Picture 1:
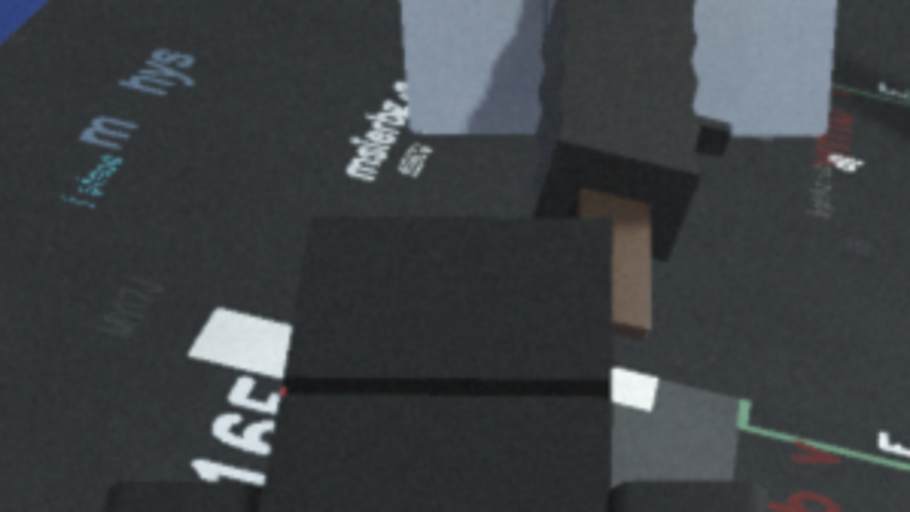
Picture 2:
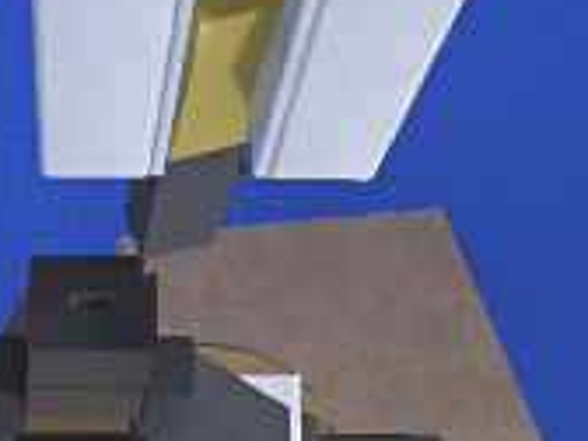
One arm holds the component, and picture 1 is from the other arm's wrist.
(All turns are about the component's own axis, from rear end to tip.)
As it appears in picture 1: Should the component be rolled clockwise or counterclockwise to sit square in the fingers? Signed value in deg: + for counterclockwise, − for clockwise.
16

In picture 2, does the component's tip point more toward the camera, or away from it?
Away

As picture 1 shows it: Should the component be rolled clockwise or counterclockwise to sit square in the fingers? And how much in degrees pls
16 deg counterclockwise

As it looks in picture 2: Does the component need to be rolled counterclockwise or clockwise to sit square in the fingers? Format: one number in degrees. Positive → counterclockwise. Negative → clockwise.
-16
